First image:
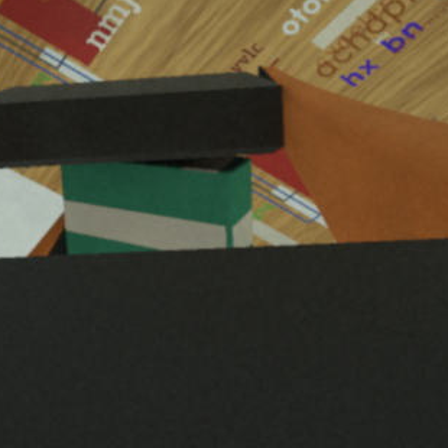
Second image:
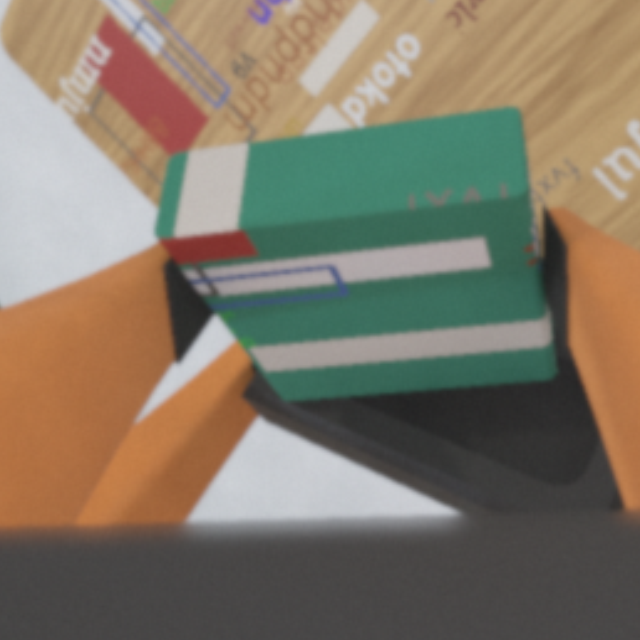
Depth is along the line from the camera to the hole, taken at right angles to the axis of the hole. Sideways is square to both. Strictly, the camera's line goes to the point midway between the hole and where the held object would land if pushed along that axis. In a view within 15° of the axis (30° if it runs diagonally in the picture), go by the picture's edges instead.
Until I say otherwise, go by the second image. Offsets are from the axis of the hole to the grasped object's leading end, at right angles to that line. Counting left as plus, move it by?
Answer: -4 mm

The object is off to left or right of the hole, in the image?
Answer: Left

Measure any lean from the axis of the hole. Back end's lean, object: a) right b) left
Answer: a

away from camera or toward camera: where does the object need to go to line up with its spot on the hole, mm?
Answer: toward camera, 6 mm

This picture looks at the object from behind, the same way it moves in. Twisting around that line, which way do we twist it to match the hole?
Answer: Clockwise.

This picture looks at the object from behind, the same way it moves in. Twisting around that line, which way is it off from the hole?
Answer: Counterclockwise.

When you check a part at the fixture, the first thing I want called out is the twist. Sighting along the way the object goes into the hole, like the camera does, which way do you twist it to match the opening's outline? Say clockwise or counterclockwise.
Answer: clockwise
